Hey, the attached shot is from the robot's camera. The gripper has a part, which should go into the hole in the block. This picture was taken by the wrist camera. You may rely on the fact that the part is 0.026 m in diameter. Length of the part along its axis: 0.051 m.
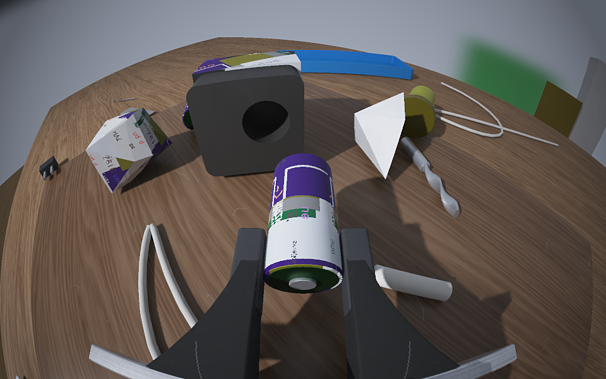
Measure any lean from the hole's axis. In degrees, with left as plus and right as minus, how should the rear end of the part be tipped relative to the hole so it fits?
-8°
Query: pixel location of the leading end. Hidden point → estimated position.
(302, 175)
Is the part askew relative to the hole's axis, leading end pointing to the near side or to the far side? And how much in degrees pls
Near side, 3°
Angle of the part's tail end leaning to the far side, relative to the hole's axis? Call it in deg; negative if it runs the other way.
3
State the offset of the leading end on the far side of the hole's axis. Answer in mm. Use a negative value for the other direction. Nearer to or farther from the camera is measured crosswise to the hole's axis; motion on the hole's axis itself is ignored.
5.4
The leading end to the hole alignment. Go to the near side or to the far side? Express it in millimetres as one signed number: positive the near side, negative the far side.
5.4
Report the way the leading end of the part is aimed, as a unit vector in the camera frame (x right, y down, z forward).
[0.00, -0.73, 0.69]
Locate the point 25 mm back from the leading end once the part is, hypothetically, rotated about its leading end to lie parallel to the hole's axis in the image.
(312, 217)
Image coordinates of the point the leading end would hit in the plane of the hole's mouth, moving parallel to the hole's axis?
(292, 127)
